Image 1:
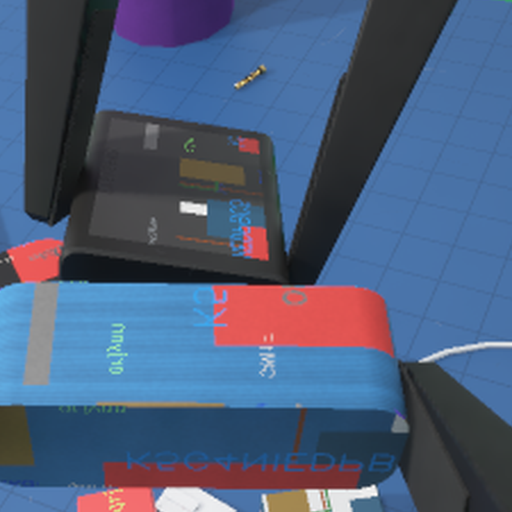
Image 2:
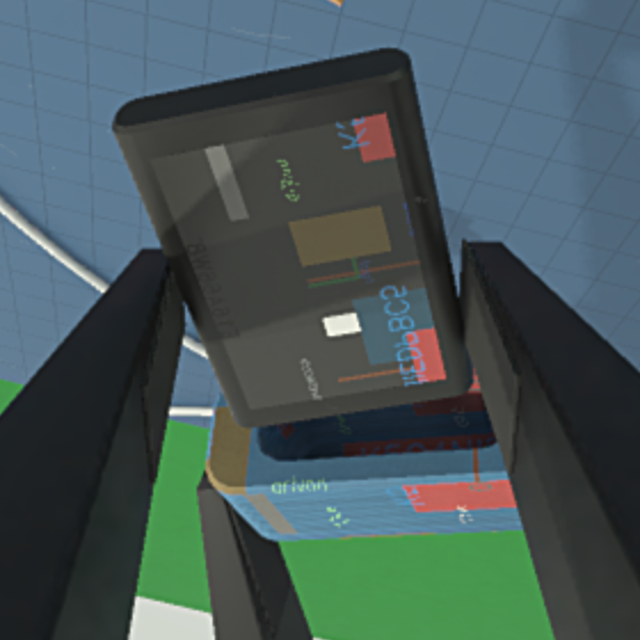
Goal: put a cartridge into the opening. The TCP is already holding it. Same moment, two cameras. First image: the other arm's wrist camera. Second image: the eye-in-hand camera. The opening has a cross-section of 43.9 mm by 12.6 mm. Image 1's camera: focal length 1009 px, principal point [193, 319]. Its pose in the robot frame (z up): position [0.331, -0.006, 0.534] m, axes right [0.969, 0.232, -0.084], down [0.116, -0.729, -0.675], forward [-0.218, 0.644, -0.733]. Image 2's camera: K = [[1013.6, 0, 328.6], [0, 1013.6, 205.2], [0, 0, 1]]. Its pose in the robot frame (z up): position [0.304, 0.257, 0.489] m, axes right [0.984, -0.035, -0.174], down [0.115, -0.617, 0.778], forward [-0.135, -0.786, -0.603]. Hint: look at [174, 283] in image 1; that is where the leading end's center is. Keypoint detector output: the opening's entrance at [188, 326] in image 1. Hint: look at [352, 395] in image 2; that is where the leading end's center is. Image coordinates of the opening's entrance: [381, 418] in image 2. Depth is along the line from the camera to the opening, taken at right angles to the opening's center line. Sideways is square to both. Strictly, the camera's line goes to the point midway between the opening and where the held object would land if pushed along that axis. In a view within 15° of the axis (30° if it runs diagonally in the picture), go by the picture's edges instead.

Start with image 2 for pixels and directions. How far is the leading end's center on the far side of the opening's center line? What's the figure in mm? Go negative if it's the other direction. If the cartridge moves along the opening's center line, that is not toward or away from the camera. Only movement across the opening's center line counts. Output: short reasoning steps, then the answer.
Image 2: leading end at [352, 395], opening at [381, 418]
Image 1: leading end at [174, 283], opening at [188, 326]
Let g be the gap along the axis, d the offset away from image 2's camera, and s the offset to the right in image 2
s ≈ -2.1 mm
In image 2 it looks 5.5 mm out along the axis: 0.48 g + 0.88 d + 0.01 s = 5.5
In image 1 it looks 7.4 mm out along the axis: 0.77 g - 0.55 d - 0.32 s = 7.4
Solving: g = 9.5 mm, d = 1.1 mm
Answer: +1.1

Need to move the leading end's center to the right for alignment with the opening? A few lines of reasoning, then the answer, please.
Leading end at [352, 395], opening at [381, 418]
Gap along the axis ≈ 9.4 mm
Pushed straight in, it lands at [367, 419]
Its miss has a component of 12.5 px to the left
Scale that way ≈ 5.91 px/mm
Offset = 12.5 / 5.91 = 2.1 mm
Answer: Yes

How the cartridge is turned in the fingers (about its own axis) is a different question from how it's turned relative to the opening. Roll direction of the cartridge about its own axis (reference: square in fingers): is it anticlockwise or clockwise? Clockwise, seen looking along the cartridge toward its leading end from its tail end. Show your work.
Across its leading end, its midline runs from [239, 413] to [470, 376]
Square in the fingers, that would run from [239, 416] to [469, 373]
So it's rolled about 2° clockwise
Answer: Clockwise

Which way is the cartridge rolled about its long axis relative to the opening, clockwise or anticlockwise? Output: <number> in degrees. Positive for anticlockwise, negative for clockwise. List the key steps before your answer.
Across its leading end, its midline runs from [239, 413] to [470, 376]
Matched to the opening, that would run from [241, 402] to [470, 387]
So it's rolled about 7° anticlockwise
Answer: +7

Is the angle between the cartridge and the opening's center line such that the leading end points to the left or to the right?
Left

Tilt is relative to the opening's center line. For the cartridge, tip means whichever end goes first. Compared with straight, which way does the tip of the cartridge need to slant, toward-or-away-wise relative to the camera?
Away from the camera

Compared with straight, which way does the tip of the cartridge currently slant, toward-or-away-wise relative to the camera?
Toward the camera
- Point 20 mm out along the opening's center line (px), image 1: [188, 239]
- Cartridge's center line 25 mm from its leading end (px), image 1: [178, 212]
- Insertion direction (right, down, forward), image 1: [0.01, 0.77, -0.64]
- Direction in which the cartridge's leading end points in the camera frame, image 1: [-0.01, 0.57, -0.82]
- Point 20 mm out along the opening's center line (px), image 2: [350, 363]
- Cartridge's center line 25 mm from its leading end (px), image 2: [317, 281]
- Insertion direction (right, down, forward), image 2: [0.27, 0.59, 0.76]
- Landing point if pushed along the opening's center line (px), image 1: [174, 326]
